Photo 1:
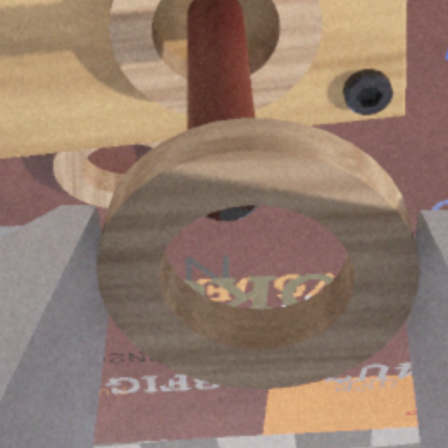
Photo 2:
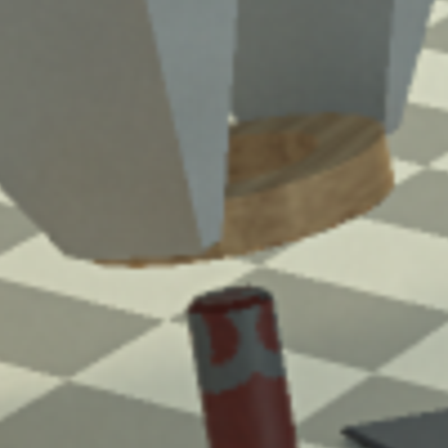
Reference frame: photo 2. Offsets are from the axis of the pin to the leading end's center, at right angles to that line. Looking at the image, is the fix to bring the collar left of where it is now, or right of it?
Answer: The fix is to bring it left.

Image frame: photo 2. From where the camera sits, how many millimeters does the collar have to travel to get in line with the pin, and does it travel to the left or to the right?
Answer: 1.5 mm, to the left

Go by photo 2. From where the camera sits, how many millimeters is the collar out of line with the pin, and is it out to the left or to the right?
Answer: 1.5 mm, to the right

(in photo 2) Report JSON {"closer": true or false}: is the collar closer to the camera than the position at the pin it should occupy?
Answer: {"closer": false}

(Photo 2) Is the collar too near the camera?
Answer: No

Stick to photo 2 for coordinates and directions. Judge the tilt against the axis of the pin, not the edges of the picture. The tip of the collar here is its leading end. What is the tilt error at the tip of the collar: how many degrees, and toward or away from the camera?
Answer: 3° away from the camera

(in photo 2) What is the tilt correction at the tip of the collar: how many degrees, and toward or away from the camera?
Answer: 3° toward the camera

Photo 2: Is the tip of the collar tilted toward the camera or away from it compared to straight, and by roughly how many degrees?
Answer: Away from the camera, 3°

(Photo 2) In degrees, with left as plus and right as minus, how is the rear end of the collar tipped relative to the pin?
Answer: +3°

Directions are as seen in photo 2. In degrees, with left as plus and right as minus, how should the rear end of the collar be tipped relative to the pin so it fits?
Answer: -3°

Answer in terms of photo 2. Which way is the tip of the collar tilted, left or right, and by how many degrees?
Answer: Right, 3 degrees
